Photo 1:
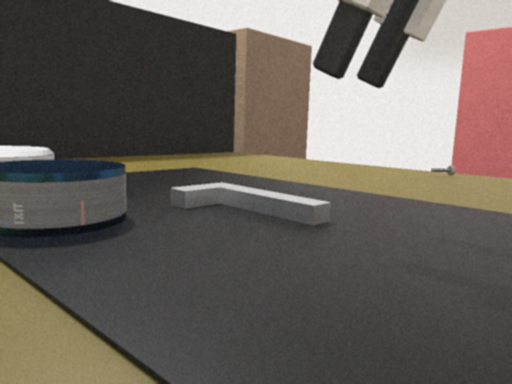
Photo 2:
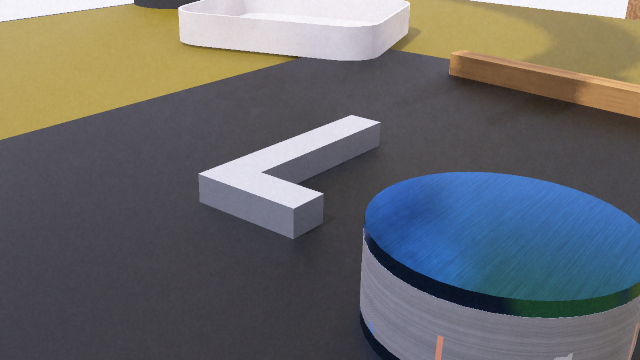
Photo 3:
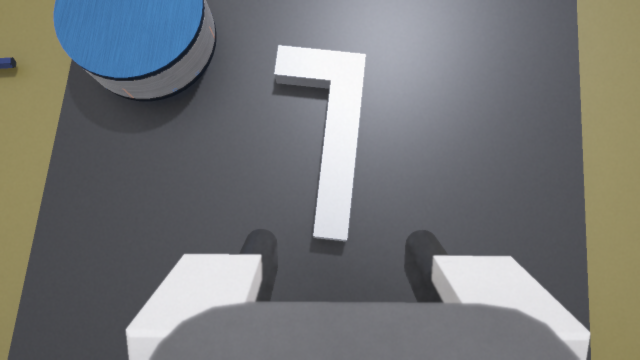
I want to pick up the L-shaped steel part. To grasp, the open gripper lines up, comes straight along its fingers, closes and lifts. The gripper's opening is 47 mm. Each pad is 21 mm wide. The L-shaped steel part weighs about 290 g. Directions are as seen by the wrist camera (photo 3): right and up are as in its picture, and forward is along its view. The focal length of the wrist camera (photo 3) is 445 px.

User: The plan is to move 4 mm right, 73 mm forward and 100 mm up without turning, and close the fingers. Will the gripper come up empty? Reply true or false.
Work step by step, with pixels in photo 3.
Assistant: Open fingertips: (299, 45) and (386, 45)
Their height above the table: 43 mm
Way in: clear.
Between the pads: nothing. They close 28 mm short of it.
Answer: true
